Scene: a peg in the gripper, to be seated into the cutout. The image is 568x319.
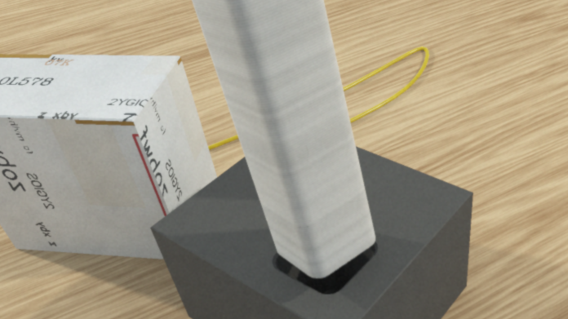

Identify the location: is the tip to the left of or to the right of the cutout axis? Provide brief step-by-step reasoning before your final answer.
Tip at (326, 246), cutout at (325, 253)
Gap along the axis ≈ 4.9 mm
Pushed straight in, it lands at (328, 257)
Its miss has a component of 2.5 px right
Scale that way ≈ 3.15 px/mm
Offset = 2.5 / 3.15 = 0.8 mm
So: right
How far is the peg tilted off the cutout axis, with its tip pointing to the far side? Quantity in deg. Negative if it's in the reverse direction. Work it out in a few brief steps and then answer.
Tip at (326, 246)
50 mm back along its center line: (285, 101)
If it were straight, that would be at (304, 112)
The difference has a component of 16.1 px to the far side
At about 2.09 px/mm, that's 16.1 / 2.09 = 7.7 mm
Its rear end leans asin(7.7 / 50) = 9° that way, so its tip points to the near side
So: -9
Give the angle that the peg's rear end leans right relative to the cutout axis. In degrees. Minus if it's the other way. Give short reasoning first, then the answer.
Tip at (326, 246)
50 mm back along its center line: (285, 101)
If it were straight, that would be at (304, 112)
The difference has a component of 17.2 px left
At about 3.84 px/mm, that's 17.2 / 3.84 = 4.5 mm
Its rear end leans asin(4.5 / 50) = 5° that way, so its tip points right
So: -5
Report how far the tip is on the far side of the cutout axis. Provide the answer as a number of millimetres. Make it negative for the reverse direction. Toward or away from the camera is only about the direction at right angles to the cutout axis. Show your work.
Tip at (326, 246), cutout at (325, 253)
Gap along the axis ≈ 4.9 mm
Pushed straight in, it lands at (328, 257)
Its miss has a component of 4.2 px to the near side
Scale that way ≈ 2.28 px/mm
Offset = 4.2 / 2.28 = 1.8 mm
So: -1.8
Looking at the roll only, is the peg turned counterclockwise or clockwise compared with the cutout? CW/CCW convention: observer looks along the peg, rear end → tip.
clockwise
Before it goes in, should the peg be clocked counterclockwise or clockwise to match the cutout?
counterclockwise
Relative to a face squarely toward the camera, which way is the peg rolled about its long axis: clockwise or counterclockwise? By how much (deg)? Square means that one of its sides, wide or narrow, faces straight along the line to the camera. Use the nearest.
counterclockwise, 28 degrees
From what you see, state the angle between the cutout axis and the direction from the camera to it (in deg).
44 degrees
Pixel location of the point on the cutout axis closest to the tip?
(323, 243)
